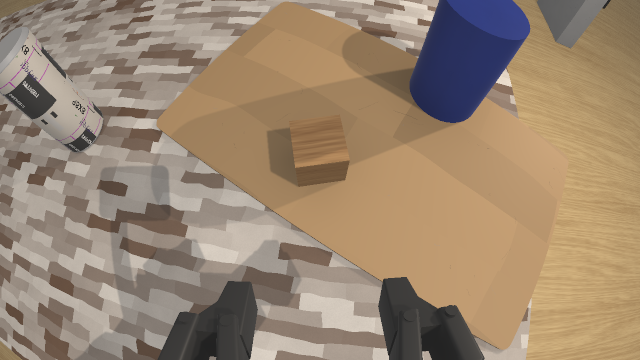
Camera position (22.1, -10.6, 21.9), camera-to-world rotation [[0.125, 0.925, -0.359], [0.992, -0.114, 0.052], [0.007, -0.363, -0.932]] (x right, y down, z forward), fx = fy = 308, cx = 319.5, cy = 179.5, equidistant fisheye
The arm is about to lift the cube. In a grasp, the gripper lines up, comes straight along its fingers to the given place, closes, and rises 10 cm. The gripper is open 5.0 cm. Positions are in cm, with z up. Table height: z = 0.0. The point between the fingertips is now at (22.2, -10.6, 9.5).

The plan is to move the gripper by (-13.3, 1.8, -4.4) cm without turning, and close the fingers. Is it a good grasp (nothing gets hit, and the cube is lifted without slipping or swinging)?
No.

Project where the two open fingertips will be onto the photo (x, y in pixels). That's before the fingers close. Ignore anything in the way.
(283, 88) and (356, 87)

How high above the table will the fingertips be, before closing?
5.1 cm

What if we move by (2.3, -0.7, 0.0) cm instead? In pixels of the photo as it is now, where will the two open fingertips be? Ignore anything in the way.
(243, 353) and (370, 351)

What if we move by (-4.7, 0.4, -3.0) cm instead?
(267, 205) and (362, 203)

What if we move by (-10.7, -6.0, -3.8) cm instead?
(169, 131) and (241, 127)

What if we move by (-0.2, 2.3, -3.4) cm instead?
(313, 287) and (409, 281)

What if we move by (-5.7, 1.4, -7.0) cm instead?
(290, 206) and (366, 204)
